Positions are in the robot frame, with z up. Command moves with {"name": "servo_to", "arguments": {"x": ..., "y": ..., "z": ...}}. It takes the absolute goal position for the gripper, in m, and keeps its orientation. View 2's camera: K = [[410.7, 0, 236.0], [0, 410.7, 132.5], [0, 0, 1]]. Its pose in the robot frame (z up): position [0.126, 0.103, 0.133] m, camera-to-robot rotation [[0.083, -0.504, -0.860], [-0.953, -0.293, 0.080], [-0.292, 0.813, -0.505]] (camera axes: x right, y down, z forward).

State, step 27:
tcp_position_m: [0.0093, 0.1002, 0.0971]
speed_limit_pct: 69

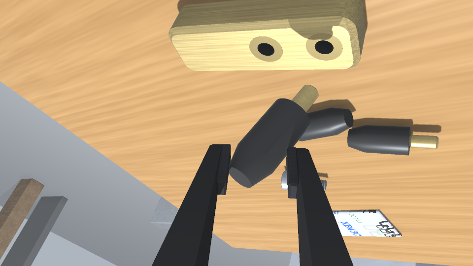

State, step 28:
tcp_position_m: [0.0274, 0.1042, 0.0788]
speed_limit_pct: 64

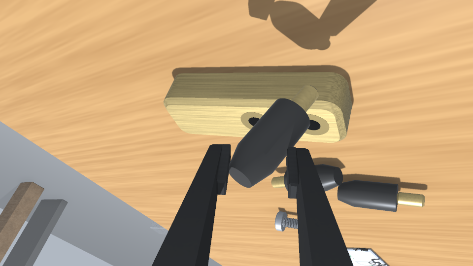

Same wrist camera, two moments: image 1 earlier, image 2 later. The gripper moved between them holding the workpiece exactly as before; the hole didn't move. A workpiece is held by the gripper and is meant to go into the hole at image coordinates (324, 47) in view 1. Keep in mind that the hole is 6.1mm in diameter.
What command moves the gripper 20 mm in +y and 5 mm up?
{"name": "servo_to", "arguments": {"x": 0.0274, "y": 0.1242, "z": 0.0838}}
